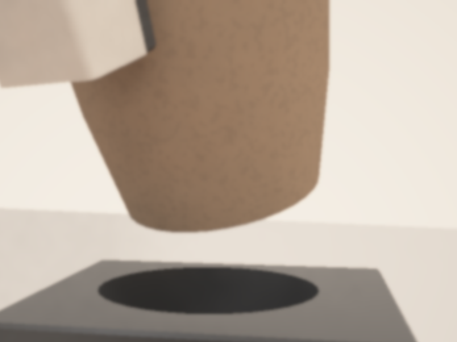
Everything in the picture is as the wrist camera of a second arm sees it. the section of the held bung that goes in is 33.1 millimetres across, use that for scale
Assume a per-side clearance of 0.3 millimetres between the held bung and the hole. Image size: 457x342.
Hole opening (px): (207, 286)
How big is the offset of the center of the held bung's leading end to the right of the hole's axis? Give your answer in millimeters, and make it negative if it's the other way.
2
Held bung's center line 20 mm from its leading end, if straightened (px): (222, 40)
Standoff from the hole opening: 15 mm
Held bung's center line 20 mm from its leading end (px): (195, 42)
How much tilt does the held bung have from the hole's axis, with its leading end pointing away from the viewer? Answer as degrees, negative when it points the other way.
18
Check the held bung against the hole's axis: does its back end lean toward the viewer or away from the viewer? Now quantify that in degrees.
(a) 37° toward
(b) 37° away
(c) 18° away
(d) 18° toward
d
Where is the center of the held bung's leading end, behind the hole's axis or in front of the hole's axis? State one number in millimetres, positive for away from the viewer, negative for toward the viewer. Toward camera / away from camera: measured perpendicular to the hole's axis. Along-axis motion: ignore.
-1
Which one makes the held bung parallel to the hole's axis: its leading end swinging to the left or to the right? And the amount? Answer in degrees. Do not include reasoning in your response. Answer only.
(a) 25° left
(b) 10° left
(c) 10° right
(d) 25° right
b
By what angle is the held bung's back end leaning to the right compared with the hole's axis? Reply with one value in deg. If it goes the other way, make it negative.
-10
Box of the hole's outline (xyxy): [97, 266, 318, 314]
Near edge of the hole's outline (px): (206, 314)
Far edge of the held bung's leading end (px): (215, 157)
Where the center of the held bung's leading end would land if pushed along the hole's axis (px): (220, 287)
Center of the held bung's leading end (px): (221, 188)
